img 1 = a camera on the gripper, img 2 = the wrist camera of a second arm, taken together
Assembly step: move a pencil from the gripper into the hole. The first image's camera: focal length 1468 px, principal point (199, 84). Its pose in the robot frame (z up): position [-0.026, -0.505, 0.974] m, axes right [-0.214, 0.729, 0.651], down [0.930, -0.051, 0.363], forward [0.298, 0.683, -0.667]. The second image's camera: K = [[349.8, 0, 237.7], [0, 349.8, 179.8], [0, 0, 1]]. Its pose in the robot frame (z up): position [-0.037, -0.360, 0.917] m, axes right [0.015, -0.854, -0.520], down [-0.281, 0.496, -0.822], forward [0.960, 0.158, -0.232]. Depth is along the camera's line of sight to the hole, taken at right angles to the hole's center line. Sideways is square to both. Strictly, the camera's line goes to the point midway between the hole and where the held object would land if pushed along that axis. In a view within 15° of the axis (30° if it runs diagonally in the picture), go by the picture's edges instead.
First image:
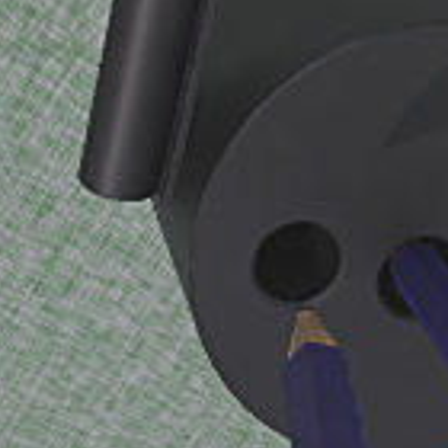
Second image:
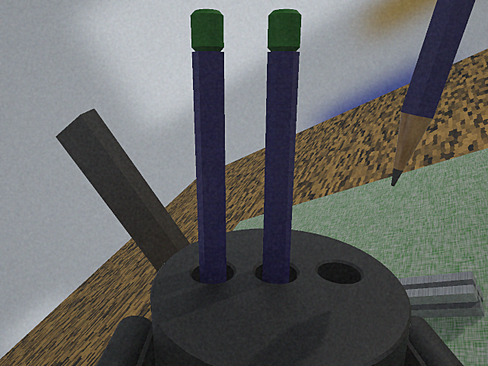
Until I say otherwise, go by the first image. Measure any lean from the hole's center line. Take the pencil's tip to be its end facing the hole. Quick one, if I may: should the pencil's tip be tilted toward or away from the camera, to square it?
Toward

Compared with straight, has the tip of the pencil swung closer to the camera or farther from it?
farther

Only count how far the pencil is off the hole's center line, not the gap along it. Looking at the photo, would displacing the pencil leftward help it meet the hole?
No

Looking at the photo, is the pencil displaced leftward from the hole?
Yes

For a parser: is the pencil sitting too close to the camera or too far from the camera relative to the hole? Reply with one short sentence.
It is too close to the camera.

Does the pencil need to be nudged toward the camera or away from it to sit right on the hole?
Away from it

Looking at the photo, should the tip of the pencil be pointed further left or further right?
It should be pointed further left.

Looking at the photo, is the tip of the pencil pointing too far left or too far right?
It's pointing too far right.
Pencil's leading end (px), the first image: (304, 304)
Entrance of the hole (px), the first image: (299, 265)
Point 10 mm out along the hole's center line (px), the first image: (317, 299)
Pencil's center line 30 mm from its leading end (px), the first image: (327, 431)
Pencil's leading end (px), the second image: (392, 185)
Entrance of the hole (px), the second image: (339, 270)
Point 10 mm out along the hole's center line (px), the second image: (341, 239)
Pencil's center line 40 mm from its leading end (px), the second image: (452, 10)
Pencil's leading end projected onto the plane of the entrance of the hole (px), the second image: (379, 287)
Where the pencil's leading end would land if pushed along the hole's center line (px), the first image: (252, 203)
